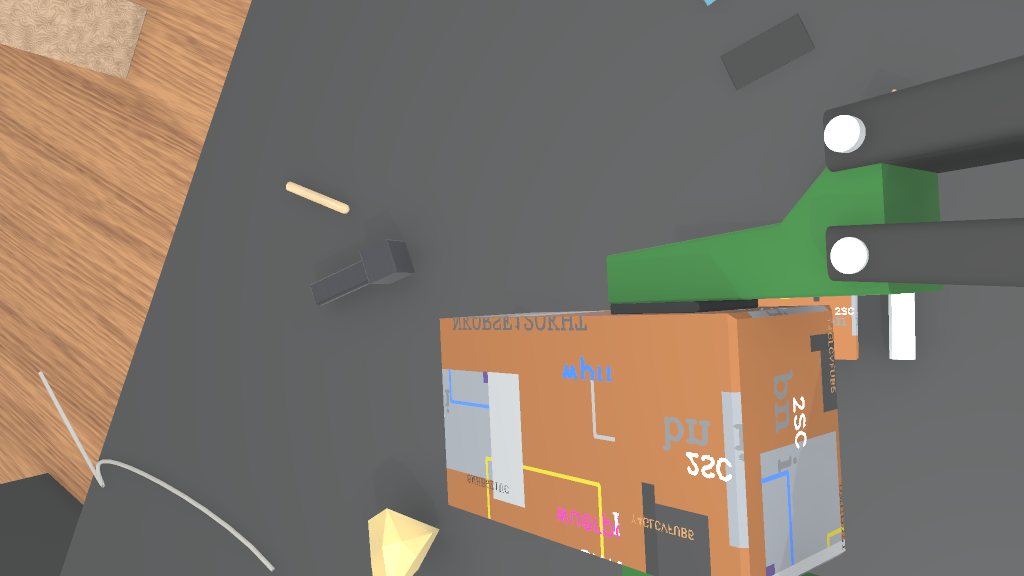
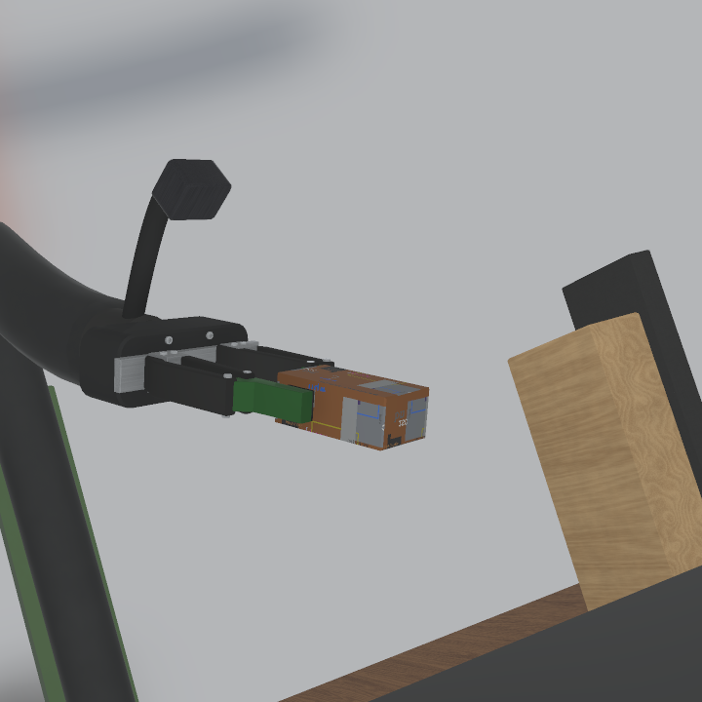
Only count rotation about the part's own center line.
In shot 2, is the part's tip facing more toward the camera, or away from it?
Toward

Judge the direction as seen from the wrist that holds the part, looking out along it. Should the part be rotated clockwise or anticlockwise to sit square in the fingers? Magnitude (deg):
0°

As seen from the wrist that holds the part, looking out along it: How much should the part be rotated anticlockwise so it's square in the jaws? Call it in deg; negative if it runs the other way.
0
